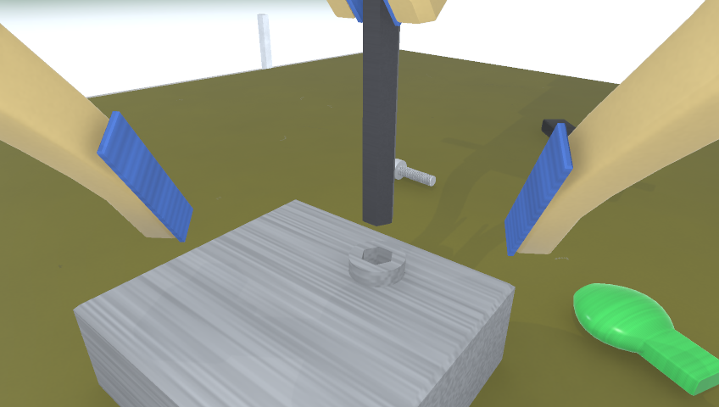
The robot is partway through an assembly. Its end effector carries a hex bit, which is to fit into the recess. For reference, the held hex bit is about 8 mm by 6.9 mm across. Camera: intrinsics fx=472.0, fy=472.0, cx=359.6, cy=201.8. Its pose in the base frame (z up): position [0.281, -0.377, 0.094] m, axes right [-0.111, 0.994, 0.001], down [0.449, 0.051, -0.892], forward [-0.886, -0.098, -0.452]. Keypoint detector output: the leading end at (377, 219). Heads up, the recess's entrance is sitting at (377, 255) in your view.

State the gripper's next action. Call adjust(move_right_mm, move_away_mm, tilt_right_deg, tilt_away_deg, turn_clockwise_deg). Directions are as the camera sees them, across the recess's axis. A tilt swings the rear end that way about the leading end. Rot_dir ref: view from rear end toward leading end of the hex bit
adjust(0.0, 0.0, 0, 0, 0)
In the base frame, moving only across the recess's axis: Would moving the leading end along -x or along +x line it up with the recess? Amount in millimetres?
0.0 mm
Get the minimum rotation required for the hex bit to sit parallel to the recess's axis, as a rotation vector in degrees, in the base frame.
[0, 0, 0]
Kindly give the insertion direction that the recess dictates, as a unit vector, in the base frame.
[0.00, 0.00, -1.00]
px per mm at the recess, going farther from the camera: 2.2
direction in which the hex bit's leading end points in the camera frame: [0.00, 0.89, 0.45]
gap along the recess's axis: 10.2 mm
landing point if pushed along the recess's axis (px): (377, 255)
